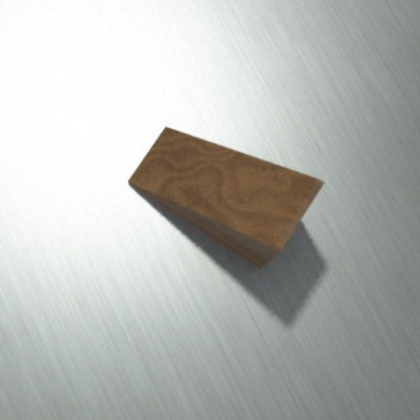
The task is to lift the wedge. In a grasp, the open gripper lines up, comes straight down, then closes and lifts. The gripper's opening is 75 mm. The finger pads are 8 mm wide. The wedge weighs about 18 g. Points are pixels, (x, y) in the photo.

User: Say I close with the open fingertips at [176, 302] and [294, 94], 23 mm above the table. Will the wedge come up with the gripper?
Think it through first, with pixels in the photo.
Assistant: Way in: clear.
The fingers overlap it by 12 mm from their tips.
Width at the pads: 23 mm
Once gripped, the pads press on it head-on.
Weight: about 18 g
Center of mass: [235, 201], 0 mm horizontally from the middle of where it's gripped
The pads can hold that.
Answer: Yes
